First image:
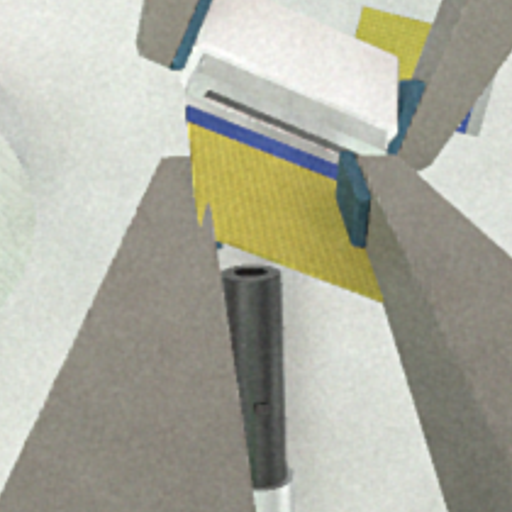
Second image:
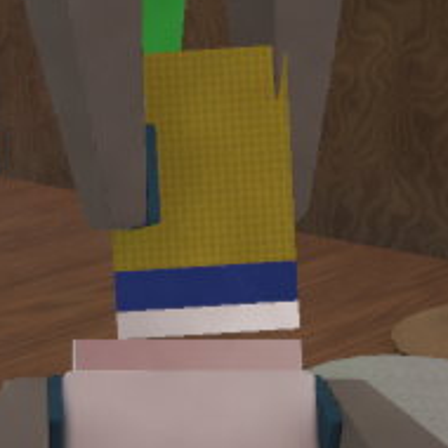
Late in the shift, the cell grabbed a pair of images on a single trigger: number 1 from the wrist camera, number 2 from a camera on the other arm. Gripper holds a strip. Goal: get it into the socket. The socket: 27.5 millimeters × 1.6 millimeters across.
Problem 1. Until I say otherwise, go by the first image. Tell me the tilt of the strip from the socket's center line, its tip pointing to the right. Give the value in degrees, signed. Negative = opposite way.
-10
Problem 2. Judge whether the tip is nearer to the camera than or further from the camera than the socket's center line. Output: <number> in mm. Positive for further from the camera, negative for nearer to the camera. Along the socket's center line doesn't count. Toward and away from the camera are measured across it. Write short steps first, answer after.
The first image: tip at x=262, y=127, socket at x=284, y=127
The second image: tip at x=208, y=333, socket at x=184, y=347
Let g be the gap along the axis, d the offset away from the first image's camera, and s the offset to the right in the first image
s ≈ -3.5 mm
In the first image it looks 0.5 mm out along the axis: 0.66 g + 0.75 d + 0.01 s = 0.5
In the second image it looks 1.9 mm out along the axis: 0.95 g - 0.29 d + 0.15 s = 1.9
Solving: g = 2.2 mm, d = -1.2 mm
Answer: -1.2
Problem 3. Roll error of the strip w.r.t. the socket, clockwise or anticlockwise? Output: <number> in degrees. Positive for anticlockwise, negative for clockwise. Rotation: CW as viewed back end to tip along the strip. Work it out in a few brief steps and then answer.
Across its tip, its midline runs from x=186, y=96 to x=336, y=157
Matched to the socket, that would run from x=185, y=98 to x=337, y=156
So it's rolled about 1° clockwise
Answer: -1
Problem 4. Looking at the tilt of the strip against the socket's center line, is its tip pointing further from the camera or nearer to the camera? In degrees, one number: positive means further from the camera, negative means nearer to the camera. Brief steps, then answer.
Tip at x=262, y=127
30 mm back along its center line: x=286, y=223
If it were straight, that would be at x=239, y=270
The difference has a component of 43.9 px nearer to the camera
At about 4.95 px/mm, that's 43.9 / 4.95 = 8.9 mm
Its back end leans asin(8.9 / 30) = 17° that way, so its tip points further from the camera
Answer: 17
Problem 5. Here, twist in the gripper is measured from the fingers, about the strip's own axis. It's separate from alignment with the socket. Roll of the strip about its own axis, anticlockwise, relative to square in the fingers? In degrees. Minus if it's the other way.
-24
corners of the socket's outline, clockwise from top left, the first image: x=208, y=90, x=363, y=157, x=358, y=163, x=204, y=97
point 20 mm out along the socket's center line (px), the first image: x=272, y=217
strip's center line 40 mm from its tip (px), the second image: x=193, y=60
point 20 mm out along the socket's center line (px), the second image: x=179, y=223
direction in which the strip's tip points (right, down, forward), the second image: [0.06, 1.00, 0.06]
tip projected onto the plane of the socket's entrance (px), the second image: x=208, y=347
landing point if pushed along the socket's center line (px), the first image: x=263, y=118
